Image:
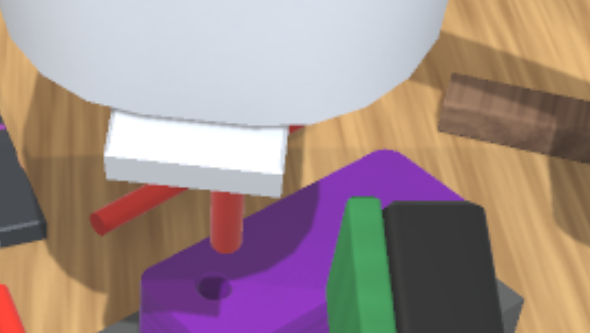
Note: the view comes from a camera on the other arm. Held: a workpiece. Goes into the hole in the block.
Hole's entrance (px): (214, 285)
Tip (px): (225, 239)
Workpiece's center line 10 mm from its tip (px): (226, 214)
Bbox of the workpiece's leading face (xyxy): [210, 225, 241, 253]
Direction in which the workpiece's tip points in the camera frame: [0.05, 0.43, 0.90]
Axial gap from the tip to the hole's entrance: 11.8 mm
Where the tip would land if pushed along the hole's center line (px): (221, 285)

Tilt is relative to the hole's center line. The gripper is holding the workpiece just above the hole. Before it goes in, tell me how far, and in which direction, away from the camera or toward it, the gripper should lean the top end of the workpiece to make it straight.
21 degrees, away from the camera

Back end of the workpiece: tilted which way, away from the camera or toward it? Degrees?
Toward the camera, 21°
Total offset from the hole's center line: 1.3 mm
